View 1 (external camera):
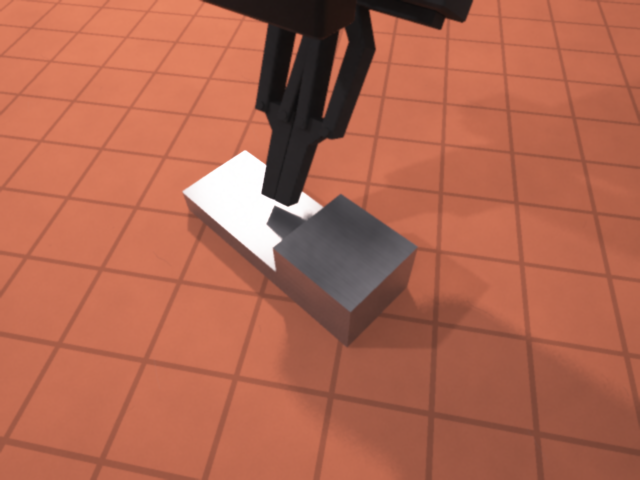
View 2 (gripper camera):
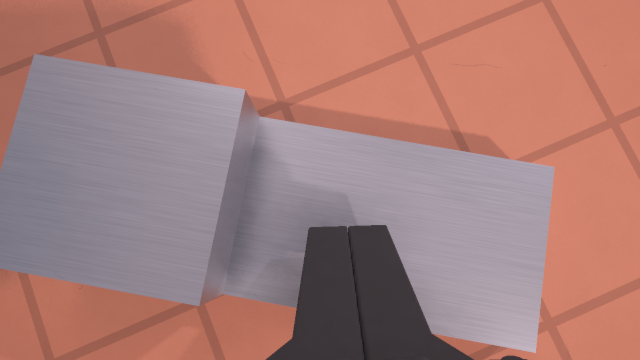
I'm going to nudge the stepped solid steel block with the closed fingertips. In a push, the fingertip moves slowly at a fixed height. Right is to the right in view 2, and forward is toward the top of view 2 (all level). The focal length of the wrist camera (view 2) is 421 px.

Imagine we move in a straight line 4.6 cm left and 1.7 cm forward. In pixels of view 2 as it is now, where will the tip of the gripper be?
(169, 178)

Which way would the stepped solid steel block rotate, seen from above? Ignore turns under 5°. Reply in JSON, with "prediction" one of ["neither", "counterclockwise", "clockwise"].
{"prediction": "neither"}

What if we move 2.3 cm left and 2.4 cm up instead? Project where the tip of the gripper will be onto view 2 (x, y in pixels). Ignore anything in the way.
(234, 249)

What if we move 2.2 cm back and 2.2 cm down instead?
(344, 321)

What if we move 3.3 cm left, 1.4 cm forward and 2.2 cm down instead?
(236, 201)
